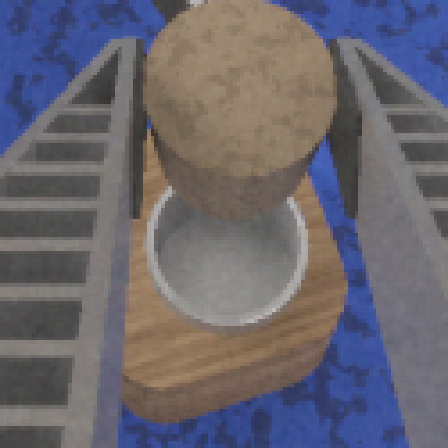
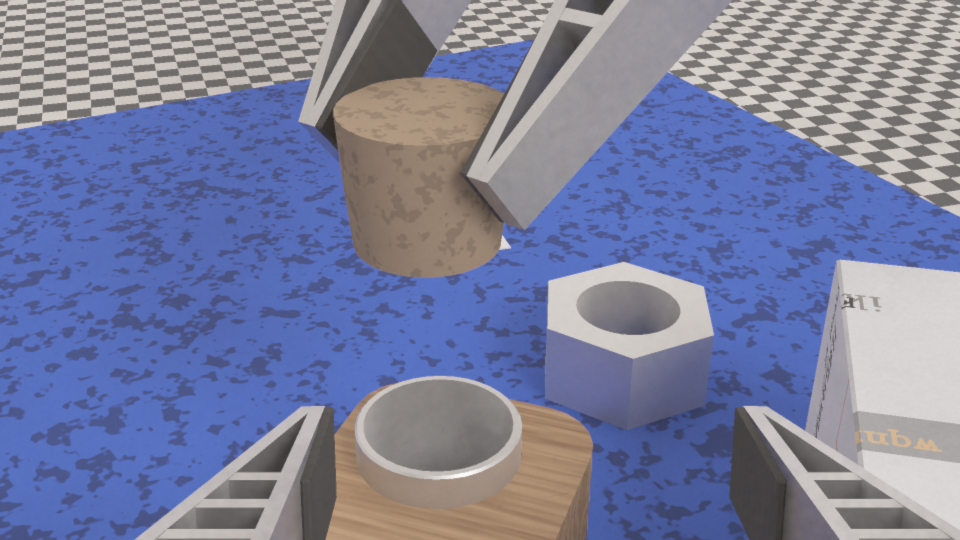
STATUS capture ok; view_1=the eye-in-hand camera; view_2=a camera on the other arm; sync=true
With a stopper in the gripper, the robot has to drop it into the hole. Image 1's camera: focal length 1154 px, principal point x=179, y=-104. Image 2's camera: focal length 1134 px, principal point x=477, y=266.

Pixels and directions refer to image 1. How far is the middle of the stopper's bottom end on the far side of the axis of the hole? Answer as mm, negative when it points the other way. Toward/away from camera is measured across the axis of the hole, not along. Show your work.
Image 1: lower end at x=233, y=145, hole at x=227, y=240
Image 2: lower end at x=427, y=240, hole at x=438, y=422
Let g be the gap along the axis, d the offset away from image 1's camera, and s the offset to the right in image 1
s ≈ -0.6 mm
In image 1 it looks 14.2 mm out along the axis: 0.31 g + 0.95 d = 14.2
In image 2 it looks 28.9 mm out along the axis: 0.79 g - 0.42 d + 0.44 s = 28.9
Solving: g = 38.2 mm, d = 2.5 mm
So: +2.5
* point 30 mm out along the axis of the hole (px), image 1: x=233, y=179
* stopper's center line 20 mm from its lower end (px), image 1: x=238, y=90
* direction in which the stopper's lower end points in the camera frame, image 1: [0.00, 0.57, 0.82]
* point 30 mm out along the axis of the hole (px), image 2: x=436, y=277
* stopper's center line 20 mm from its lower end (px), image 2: x=425, y=124
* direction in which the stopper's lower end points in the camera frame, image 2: [-0.01, 0.87, 0.49]
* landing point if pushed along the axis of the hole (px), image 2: x=431, y=430
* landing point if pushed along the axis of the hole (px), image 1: x=225, y=226
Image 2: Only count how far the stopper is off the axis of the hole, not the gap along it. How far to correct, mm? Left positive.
-1.3 mm
